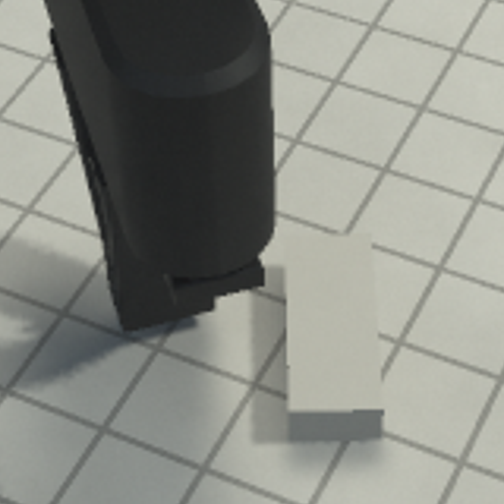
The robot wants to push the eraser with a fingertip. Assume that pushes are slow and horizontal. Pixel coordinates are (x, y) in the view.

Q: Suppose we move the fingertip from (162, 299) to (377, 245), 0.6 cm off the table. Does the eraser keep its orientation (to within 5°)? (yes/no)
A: no
